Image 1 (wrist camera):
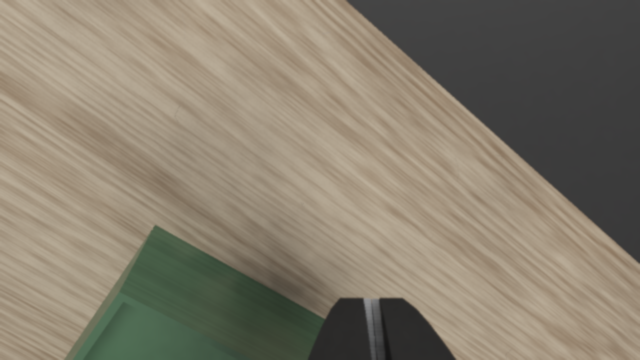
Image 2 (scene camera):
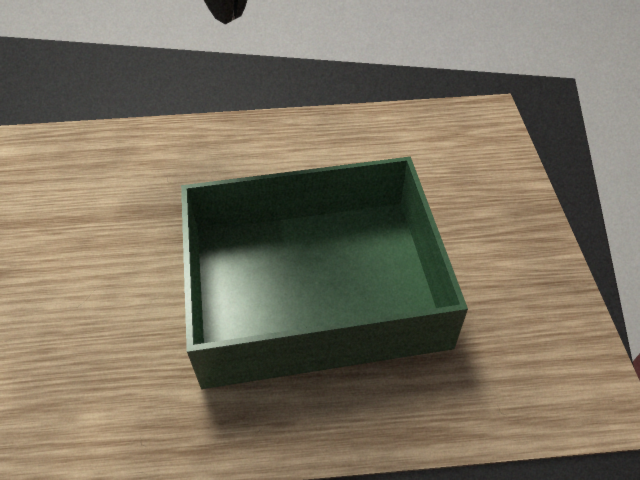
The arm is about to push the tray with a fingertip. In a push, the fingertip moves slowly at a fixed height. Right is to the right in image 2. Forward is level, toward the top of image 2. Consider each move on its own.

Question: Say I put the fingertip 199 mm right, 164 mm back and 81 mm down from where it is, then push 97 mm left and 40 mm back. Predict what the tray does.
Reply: It slides, and turns clockwise by about 20° (seen from above).

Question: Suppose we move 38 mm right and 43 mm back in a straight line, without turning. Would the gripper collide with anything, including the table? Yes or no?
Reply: No

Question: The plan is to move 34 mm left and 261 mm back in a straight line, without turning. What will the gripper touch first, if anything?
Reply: Nothing
